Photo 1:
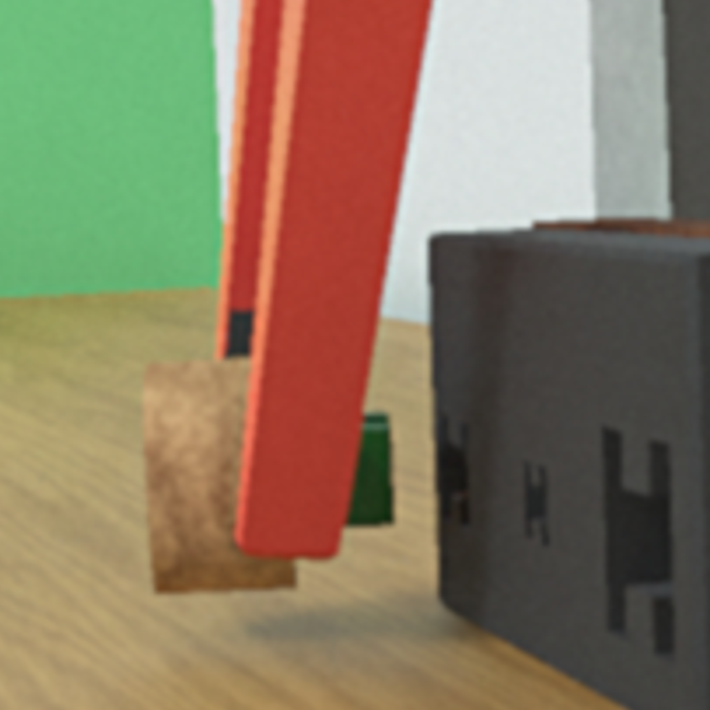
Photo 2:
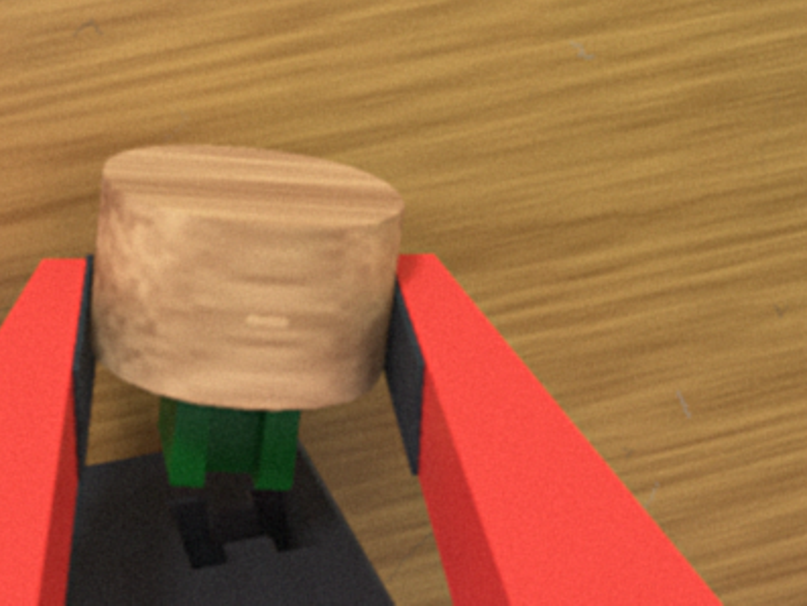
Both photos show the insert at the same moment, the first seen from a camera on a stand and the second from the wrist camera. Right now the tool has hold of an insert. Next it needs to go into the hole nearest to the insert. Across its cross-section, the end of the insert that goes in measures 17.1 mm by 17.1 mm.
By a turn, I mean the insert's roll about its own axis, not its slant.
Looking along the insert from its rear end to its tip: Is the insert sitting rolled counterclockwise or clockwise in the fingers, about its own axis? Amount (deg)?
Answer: 6° counterclockwise
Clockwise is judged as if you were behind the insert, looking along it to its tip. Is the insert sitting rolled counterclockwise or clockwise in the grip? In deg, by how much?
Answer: 6° counterclockwise
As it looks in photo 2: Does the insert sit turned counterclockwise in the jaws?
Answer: Yes
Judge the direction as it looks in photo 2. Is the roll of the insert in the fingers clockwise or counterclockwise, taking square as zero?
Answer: Counterclockwise
